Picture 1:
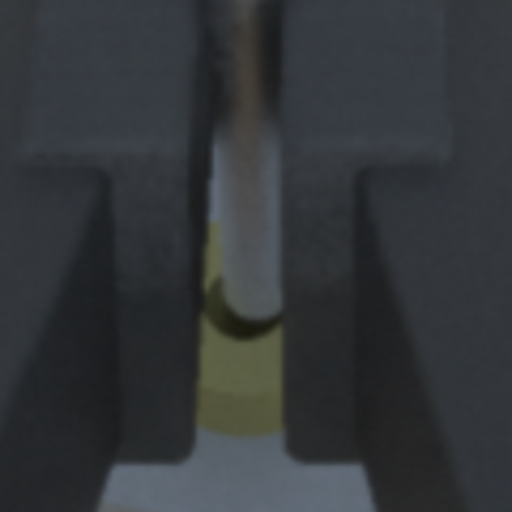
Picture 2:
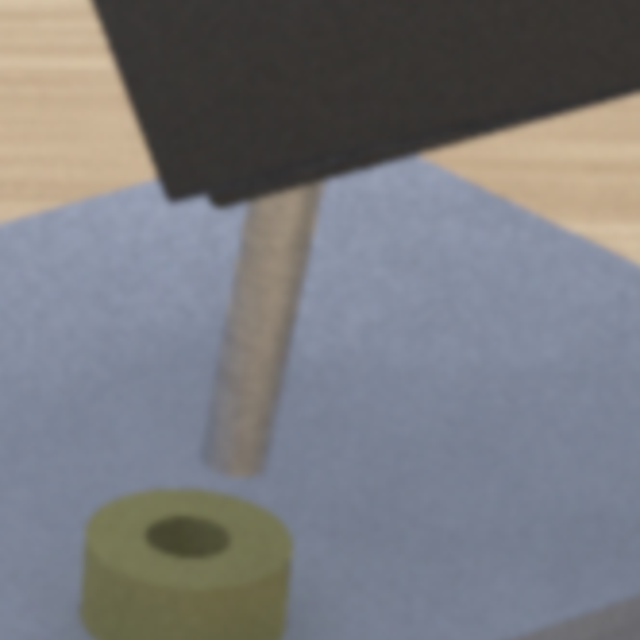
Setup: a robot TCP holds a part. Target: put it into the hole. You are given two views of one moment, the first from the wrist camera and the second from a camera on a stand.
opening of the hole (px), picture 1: (245, 303)
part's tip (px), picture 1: (257, 287)
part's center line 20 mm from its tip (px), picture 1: (251, 152)
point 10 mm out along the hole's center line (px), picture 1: (241, 226)
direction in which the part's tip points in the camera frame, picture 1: [0.01, 0.51, 0.86]
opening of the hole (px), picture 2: (188, 537)
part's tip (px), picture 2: (233, 459)
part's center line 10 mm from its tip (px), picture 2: (259, 325)
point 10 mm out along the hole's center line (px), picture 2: (198, 402)
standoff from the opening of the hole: 6.4 mm
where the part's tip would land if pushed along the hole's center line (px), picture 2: (226, 544)
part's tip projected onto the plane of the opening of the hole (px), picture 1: (259, 335)

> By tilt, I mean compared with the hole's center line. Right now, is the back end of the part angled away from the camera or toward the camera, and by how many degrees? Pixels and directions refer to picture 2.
Toward the camera, 3 degrees

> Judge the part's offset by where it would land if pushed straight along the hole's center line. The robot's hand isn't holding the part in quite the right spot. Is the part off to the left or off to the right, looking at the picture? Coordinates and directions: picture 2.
It's off to the right.

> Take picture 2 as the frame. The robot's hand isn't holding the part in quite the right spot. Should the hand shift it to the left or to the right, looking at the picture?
It should shift it to the left.

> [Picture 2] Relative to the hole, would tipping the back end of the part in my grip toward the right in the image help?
No
